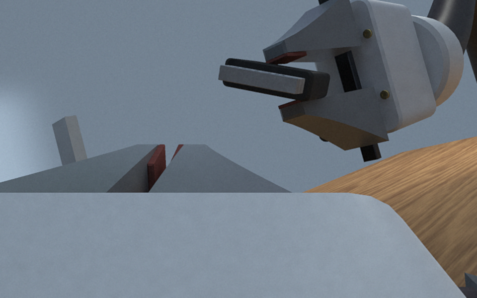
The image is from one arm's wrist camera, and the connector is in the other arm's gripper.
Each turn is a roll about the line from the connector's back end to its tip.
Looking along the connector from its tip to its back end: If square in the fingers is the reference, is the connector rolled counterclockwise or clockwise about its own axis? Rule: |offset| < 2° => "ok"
Clockwise

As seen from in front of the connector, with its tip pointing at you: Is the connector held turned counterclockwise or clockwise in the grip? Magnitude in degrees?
Clockwise, 28°

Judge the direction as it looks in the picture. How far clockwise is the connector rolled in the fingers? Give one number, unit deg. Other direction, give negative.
+28
